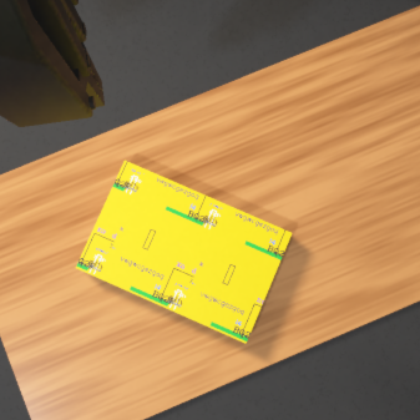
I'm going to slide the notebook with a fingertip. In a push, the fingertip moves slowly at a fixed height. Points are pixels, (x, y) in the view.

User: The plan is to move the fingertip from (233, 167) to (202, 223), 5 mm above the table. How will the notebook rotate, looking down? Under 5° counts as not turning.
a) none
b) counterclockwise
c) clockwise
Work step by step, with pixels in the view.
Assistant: In the view, it goes mostly down.
The center of mass is at (184, 250).
The push's line passes through the center of mass.
Pushing down, through the center of mass, slides it with almost no turn.
Answer: a
